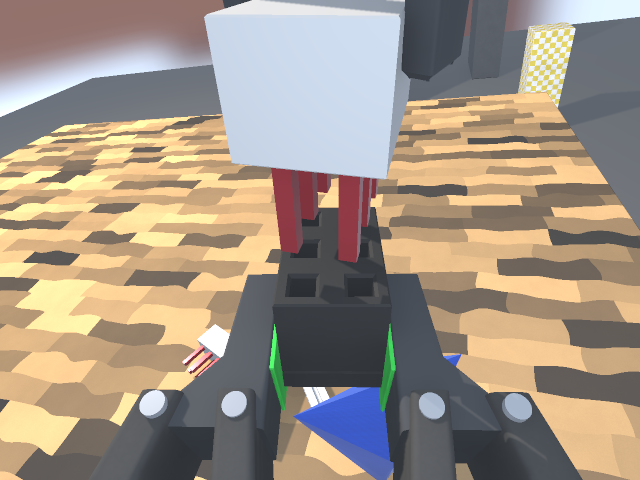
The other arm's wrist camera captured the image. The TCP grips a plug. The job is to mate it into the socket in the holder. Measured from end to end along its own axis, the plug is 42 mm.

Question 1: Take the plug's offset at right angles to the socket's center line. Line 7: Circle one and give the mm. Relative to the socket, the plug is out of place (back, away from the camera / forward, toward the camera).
Back, away from the camera, 2.6 mm
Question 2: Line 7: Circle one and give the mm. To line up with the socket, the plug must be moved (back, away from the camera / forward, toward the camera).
Forward, toward the camera, 2.6 mm
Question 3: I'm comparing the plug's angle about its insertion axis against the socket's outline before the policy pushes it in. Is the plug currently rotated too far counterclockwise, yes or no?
No.
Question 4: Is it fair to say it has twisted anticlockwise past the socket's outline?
No
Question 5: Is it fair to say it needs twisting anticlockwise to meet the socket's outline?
Yes
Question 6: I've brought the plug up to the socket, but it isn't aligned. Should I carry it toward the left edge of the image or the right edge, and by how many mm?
The left edge, 0.6 mm
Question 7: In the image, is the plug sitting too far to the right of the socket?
Yes
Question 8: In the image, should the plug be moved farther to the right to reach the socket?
No
